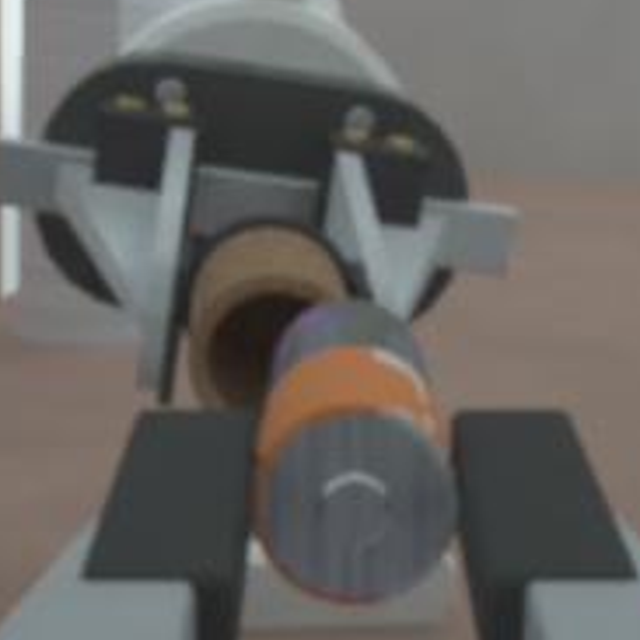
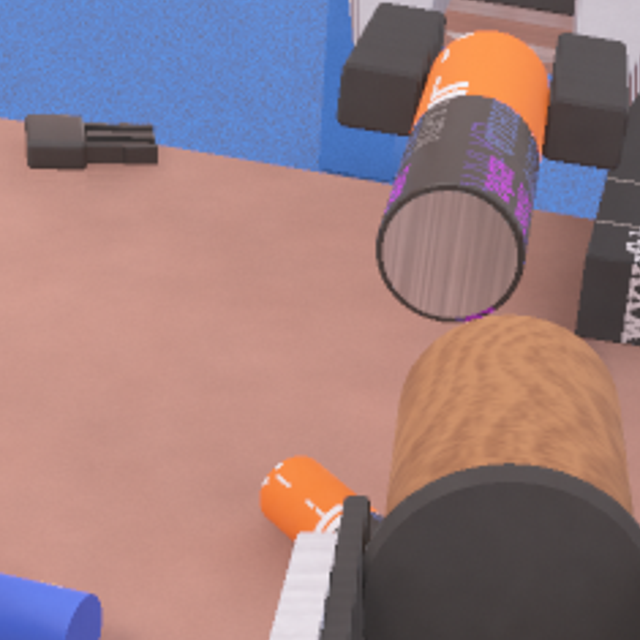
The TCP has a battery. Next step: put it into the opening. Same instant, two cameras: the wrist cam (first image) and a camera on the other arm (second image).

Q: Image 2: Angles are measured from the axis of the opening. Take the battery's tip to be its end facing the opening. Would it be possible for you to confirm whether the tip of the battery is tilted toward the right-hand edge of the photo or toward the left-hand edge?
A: It is tilted toward the left-hand edge.
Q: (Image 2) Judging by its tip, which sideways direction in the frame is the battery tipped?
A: Left
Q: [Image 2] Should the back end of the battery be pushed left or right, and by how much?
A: Left, 4°
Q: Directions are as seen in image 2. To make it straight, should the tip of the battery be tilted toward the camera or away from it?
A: The tip should be tilted 3° toward the camera.
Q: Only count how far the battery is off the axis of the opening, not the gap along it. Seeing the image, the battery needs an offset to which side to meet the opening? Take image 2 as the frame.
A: The right
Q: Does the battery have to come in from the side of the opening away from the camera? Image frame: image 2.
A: No
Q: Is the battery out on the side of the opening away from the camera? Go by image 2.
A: No
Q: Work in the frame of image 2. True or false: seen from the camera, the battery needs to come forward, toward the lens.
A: False
